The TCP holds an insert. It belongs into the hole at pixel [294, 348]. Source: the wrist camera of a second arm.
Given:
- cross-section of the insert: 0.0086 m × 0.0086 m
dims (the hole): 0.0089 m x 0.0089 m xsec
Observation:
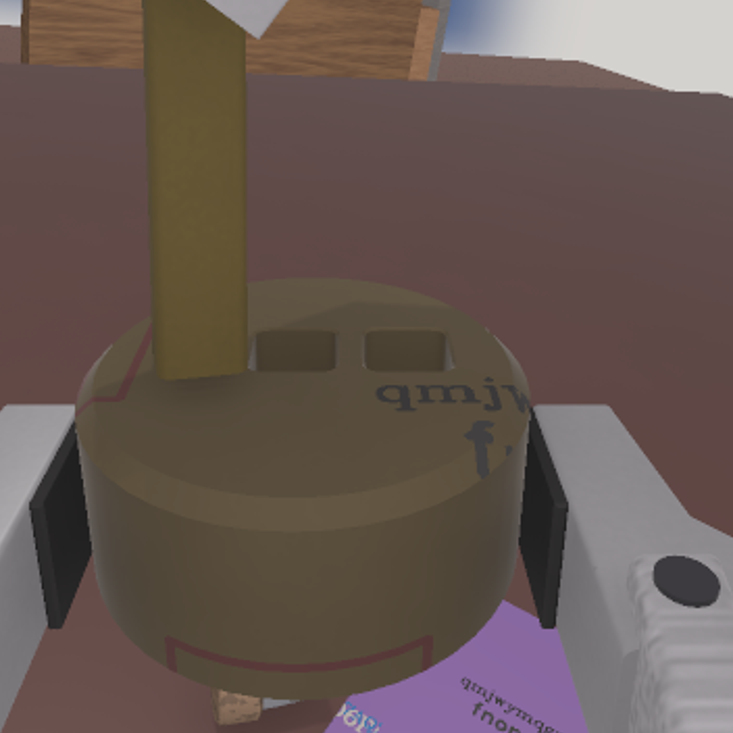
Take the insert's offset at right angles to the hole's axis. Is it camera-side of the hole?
Yes.
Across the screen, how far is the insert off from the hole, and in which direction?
9.6 mm to the left
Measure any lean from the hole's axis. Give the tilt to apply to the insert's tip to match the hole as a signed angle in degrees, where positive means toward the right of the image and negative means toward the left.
+2°
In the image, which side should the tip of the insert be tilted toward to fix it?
Right
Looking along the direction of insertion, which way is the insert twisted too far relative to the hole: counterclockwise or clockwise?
counterclockwise
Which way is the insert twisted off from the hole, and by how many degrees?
Counterclockwise, 17°
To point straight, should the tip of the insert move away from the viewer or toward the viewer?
away
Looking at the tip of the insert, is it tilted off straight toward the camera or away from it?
Toward
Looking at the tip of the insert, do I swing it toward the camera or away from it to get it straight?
Away
